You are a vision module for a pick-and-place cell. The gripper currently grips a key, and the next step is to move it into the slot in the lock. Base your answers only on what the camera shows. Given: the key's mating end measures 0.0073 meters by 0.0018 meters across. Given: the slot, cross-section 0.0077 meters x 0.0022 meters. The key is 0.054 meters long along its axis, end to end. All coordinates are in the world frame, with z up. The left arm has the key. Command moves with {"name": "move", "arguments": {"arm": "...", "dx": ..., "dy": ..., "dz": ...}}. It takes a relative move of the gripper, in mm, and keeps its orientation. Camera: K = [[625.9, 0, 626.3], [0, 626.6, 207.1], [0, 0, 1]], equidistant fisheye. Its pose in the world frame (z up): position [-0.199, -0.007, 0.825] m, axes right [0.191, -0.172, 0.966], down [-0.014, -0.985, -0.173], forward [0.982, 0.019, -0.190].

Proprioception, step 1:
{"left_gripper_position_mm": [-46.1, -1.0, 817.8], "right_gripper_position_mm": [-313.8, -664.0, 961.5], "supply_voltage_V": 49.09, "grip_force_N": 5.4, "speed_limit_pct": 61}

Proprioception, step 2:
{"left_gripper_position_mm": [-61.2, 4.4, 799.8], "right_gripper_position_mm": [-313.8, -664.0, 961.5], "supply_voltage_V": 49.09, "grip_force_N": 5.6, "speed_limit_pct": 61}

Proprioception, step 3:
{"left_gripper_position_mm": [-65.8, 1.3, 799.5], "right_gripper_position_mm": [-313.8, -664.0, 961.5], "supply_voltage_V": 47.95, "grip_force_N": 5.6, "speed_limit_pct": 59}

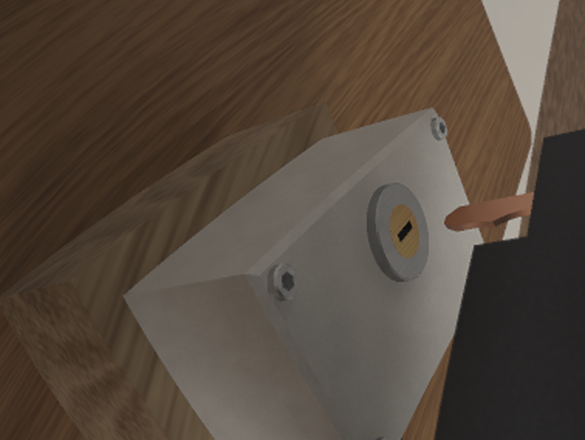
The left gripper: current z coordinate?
799.5 mm
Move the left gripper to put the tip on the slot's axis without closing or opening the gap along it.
{"name": "move", "arguments": {"arm": "left", "dx": -0.5, "dy": -0.2, "dz": 0.0}}
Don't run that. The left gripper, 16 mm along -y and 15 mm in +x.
{"name": "move", "arguments": {"arm": "left", "dx": 15.0, "dy": -16.0, "dz": 0.0}}
